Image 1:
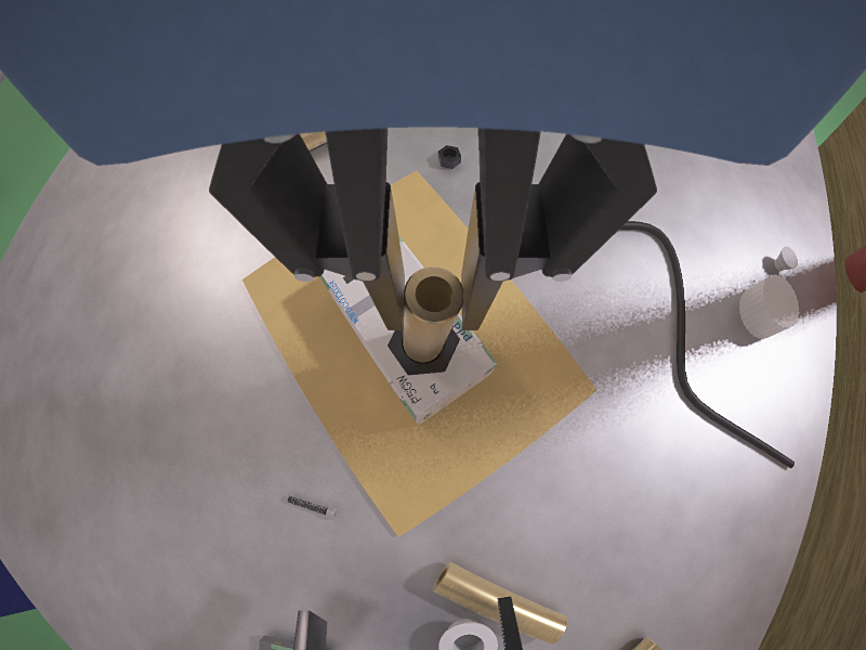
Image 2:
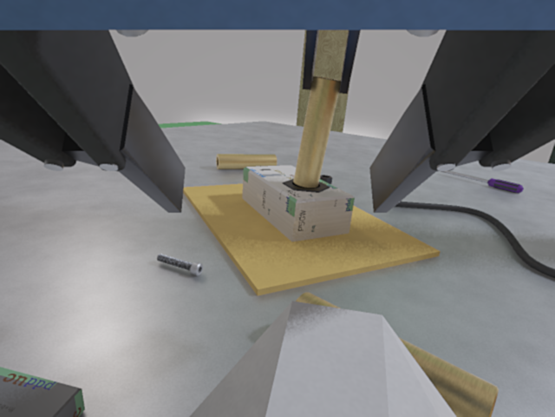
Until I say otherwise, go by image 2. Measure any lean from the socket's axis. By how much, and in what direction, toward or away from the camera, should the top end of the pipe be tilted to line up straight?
3.3° away from the camera
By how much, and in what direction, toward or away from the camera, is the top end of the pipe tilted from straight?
3.3° toward the camera
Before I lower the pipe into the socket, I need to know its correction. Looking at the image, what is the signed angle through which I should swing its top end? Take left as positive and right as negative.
5.2°
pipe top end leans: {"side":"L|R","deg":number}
{"side":"R","deg":5.2}
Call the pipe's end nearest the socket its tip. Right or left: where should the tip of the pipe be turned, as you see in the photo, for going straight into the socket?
right
